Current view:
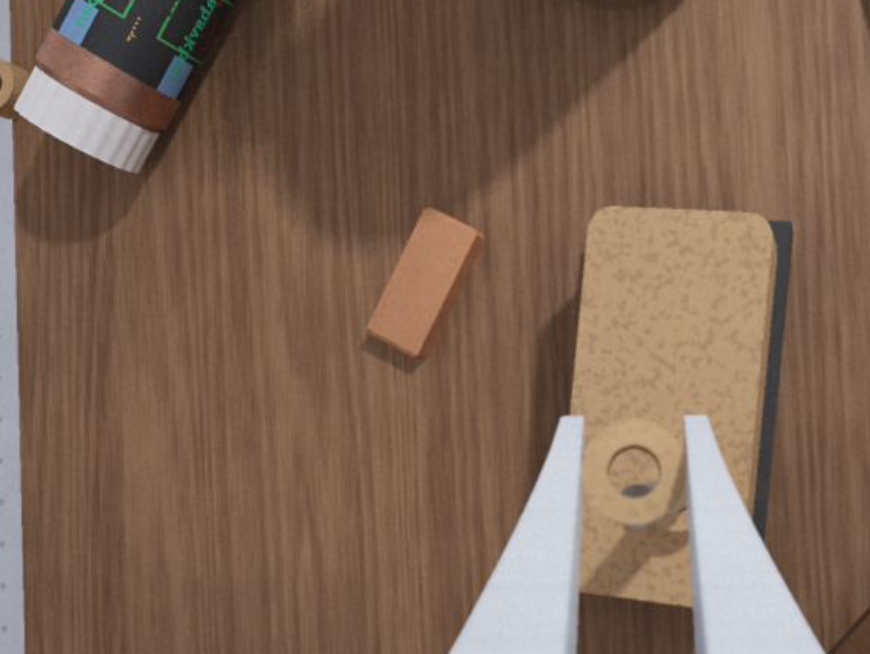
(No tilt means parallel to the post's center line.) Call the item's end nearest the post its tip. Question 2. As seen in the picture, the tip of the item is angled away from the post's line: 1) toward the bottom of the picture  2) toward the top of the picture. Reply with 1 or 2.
1
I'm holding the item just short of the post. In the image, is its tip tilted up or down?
Down
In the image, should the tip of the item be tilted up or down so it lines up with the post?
up
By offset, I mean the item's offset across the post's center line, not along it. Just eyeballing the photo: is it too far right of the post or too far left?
It's too far right.
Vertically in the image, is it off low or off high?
High
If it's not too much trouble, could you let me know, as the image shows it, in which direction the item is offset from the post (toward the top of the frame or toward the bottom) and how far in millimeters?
Toward the top of the frame, 5.5 mm
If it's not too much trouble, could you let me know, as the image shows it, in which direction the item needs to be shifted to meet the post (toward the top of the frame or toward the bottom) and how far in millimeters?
Toward the bottom of the frame, 5.5 mm
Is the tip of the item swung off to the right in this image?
No.
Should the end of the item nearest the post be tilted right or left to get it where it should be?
right
